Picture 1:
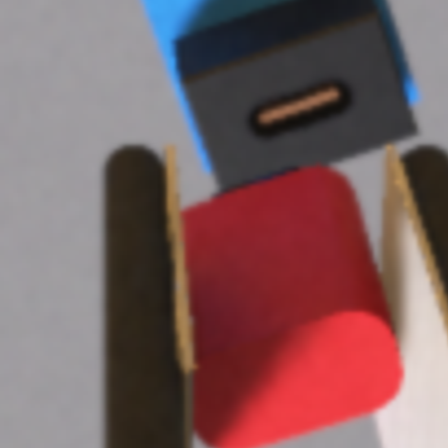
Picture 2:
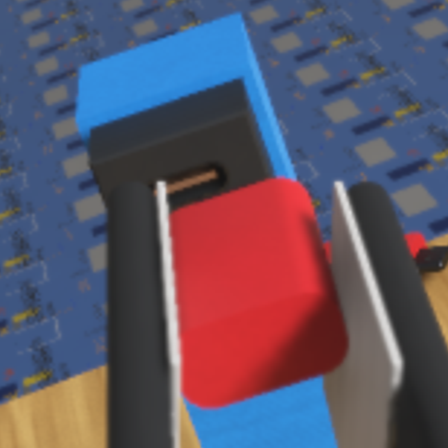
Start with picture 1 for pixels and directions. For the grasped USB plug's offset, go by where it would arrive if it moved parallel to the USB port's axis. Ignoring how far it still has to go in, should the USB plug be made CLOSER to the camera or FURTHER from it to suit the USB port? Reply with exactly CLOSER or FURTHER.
CLOSER

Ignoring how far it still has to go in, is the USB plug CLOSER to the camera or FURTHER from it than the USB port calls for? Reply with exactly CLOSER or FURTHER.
FURTHER

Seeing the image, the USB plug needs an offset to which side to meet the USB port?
The right

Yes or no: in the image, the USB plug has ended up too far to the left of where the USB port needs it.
Yes

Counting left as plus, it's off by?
4.8 mm

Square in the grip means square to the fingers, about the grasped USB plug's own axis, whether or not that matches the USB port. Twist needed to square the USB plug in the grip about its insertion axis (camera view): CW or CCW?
CW

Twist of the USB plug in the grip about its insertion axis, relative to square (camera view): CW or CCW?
CCW

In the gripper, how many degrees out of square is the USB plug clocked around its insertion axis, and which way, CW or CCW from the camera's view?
20° CCW
